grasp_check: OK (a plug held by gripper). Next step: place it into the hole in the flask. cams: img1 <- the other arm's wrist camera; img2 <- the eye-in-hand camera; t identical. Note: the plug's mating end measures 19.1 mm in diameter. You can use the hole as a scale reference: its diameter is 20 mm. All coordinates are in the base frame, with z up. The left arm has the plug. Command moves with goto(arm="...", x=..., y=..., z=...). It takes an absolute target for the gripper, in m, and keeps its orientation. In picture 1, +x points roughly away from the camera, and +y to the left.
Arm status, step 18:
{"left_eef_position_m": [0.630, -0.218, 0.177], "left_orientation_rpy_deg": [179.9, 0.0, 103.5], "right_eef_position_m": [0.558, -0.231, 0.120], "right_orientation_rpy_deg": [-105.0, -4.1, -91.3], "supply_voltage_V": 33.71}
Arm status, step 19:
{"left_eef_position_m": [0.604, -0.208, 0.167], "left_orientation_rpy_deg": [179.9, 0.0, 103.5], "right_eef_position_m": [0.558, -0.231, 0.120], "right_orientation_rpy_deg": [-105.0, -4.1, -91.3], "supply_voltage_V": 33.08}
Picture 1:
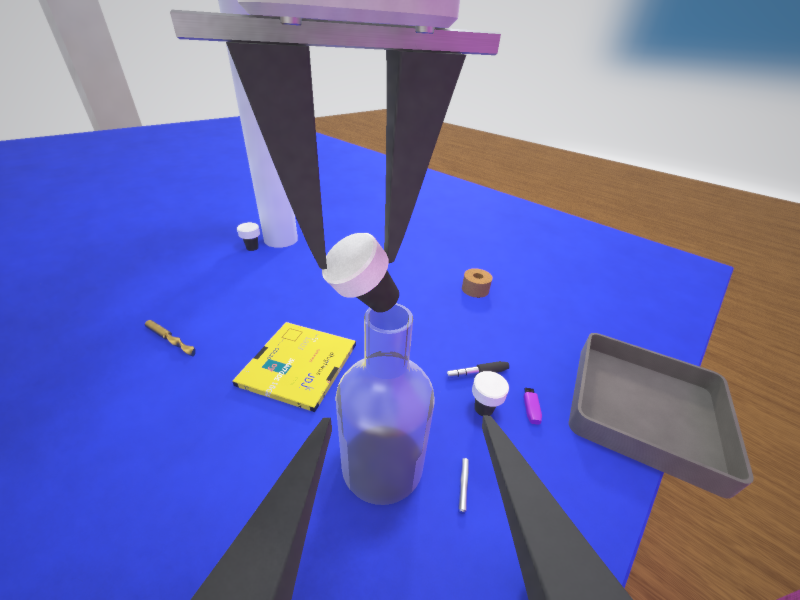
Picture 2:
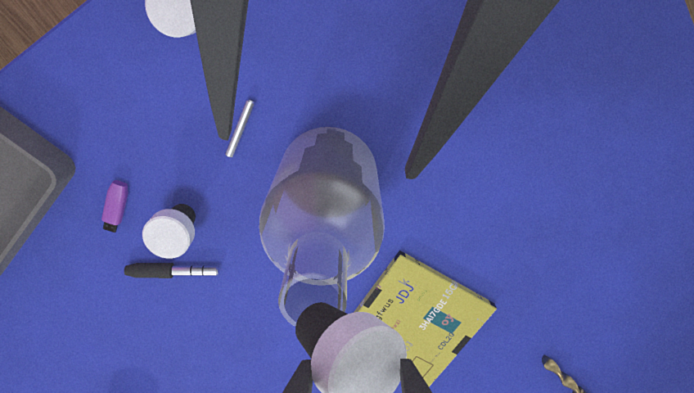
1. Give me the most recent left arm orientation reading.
[179.9, 0.0, 103.5]
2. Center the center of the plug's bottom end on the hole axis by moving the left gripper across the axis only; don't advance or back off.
goto(arm="left", x=0.603, y=-0.210, z=0.167)
